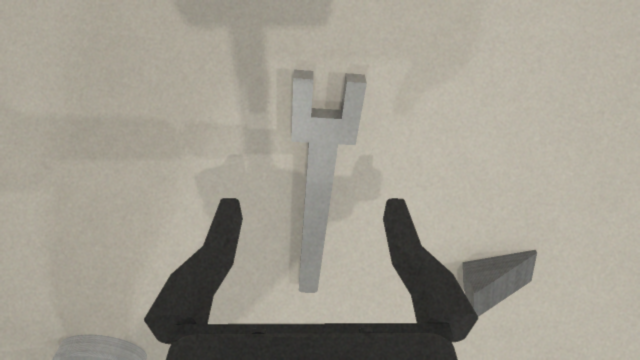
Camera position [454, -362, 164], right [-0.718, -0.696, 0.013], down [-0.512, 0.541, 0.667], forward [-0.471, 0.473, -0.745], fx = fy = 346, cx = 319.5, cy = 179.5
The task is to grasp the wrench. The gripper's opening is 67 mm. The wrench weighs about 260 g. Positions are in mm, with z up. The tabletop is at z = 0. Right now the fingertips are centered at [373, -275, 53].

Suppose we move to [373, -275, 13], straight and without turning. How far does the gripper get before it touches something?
All the way

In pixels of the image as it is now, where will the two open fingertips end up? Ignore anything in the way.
[252, 157] and [373, 157]

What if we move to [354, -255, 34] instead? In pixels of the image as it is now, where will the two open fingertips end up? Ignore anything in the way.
[252, 219] and [371, 219]

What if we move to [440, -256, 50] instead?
[78, 150] and [242, 150]

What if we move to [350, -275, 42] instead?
[280, 215] and [408, 215]

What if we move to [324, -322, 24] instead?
[376, 168] and [501, 168]
